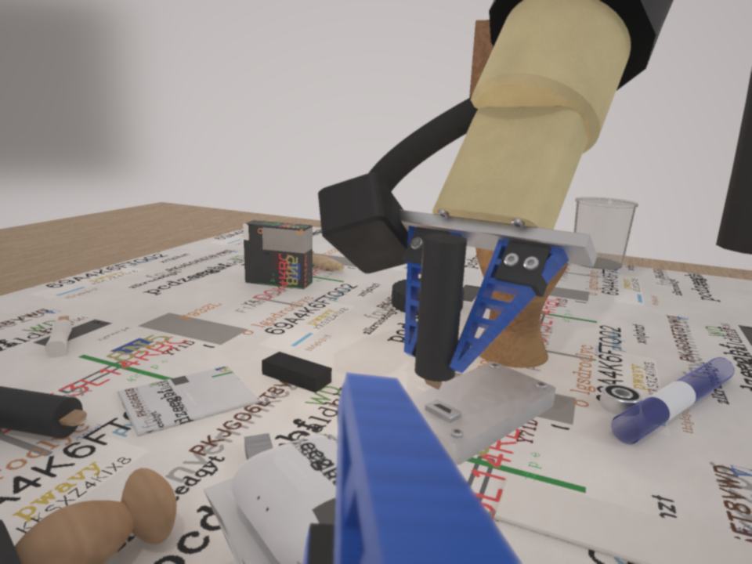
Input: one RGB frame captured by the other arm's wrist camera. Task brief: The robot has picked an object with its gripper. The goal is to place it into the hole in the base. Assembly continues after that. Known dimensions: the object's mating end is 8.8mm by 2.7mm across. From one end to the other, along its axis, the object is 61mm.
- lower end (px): (433, 386)
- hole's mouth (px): (443, 407)
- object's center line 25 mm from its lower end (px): (438, 328)
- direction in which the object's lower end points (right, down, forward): [-0.04, 0.96, 0.29]
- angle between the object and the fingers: 38°
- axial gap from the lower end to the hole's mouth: 12.3 mm
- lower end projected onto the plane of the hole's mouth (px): (431, 413)
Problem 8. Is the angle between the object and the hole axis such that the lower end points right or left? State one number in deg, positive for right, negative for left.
0
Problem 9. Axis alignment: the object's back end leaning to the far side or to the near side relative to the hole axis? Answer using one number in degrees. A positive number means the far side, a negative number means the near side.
0
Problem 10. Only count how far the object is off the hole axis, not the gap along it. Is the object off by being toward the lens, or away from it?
Toward the lens, 5.2 mm.
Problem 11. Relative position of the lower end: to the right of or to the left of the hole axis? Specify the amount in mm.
4.6 mm left
